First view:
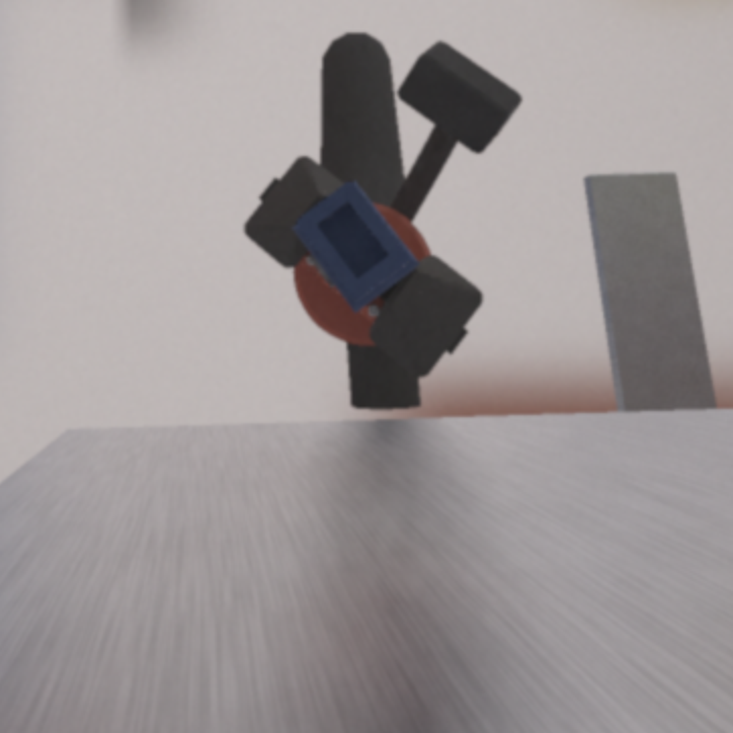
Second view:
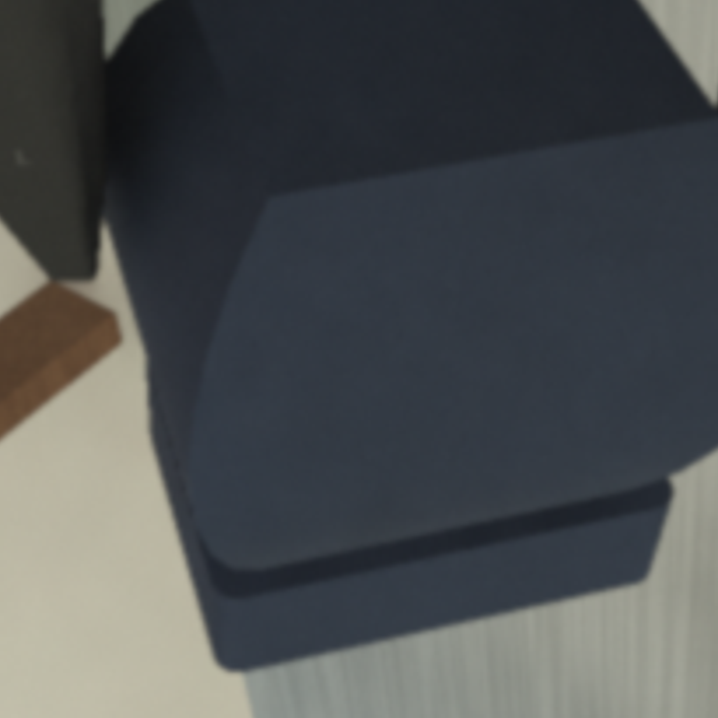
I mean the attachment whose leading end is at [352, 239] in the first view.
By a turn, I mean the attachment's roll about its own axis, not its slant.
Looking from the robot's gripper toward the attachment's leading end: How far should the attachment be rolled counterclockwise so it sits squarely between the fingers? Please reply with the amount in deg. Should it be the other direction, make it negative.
-14

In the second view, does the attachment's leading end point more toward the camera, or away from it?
Away
